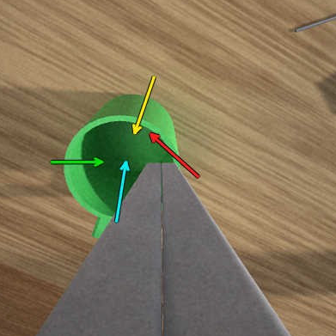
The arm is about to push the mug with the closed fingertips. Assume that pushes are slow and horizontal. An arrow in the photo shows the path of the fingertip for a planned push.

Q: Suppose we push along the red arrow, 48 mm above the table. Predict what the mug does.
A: It slides, and turns counterclockwise by about 40° (seen from above).
